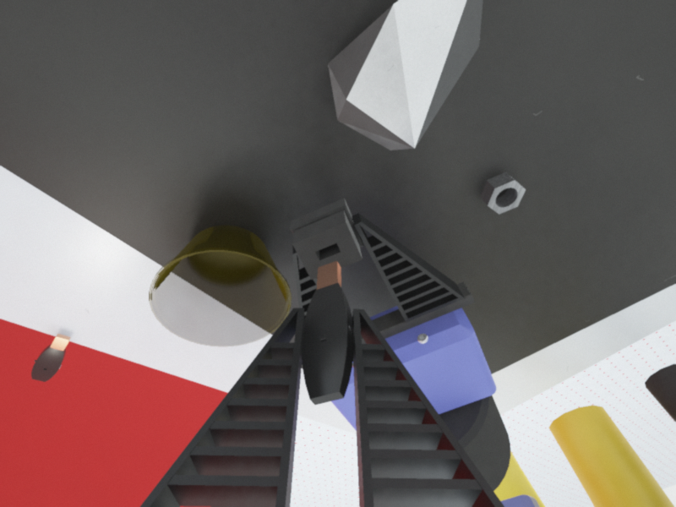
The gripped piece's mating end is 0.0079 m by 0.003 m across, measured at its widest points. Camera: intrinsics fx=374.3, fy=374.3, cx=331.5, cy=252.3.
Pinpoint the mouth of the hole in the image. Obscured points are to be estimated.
(327, 251)

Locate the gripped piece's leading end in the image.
(329, 266)

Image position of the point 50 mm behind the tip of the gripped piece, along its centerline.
(327, 388)

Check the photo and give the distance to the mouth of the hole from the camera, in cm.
14.3 cm

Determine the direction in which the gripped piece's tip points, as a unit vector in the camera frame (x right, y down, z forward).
[0.01, -0.61, 0.80]

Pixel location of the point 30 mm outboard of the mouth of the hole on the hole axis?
(329, 293)

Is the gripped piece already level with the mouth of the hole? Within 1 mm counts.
no

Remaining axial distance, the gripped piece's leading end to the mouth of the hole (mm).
7.7 mm

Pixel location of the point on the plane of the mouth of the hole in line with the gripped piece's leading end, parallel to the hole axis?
(329, 257)

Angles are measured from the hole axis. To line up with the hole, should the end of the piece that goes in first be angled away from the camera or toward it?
away

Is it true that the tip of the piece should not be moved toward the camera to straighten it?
Yes

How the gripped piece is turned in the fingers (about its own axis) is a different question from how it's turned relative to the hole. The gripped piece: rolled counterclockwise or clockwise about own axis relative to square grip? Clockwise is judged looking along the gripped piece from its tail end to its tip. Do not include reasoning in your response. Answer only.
counterclockwise

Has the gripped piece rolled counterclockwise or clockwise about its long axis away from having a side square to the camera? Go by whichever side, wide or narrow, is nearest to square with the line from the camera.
counterclockwise

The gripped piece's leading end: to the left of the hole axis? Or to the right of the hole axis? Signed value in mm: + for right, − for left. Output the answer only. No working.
0.3

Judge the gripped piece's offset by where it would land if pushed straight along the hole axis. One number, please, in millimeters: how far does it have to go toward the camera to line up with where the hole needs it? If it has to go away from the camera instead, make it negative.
+2.3 mm

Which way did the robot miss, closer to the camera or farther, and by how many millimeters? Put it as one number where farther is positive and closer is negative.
+2.3 mm

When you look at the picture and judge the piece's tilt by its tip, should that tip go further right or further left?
The tip should go further left.

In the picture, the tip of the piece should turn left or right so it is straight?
left
